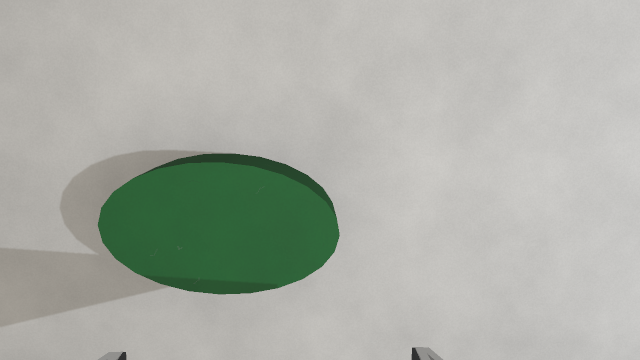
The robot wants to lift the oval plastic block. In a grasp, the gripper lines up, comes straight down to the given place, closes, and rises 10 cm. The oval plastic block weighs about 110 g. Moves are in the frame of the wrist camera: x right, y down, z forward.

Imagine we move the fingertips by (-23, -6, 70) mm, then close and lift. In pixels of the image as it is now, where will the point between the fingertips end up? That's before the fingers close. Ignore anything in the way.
(238, 283)

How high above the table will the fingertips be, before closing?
9 mm

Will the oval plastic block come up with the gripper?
No.

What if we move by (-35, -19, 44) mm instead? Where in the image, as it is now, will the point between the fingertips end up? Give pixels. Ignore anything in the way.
(198, 266)

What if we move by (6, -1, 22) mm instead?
(294, 327)

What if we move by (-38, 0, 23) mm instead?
(173, 330)

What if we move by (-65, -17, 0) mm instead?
(59, 300)

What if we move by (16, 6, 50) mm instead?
(322, 321)
